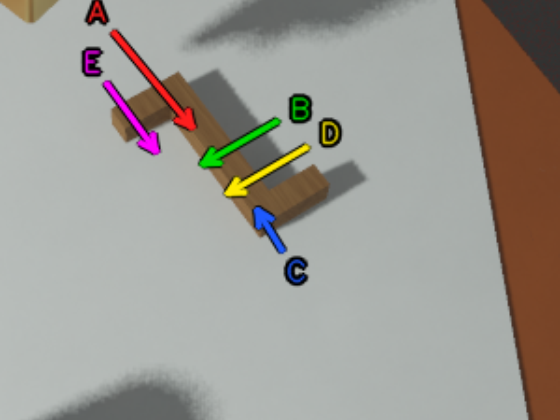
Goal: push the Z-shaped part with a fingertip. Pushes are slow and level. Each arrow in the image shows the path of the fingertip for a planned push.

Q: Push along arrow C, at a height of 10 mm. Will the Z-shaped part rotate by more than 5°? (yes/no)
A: no
